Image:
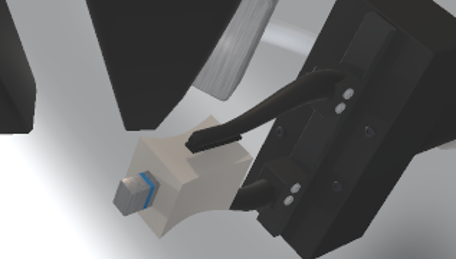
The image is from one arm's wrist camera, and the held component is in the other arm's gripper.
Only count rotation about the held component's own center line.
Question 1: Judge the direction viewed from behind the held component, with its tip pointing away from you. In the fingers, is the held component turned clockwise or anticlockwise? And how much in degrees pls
anticlockwise, 1°
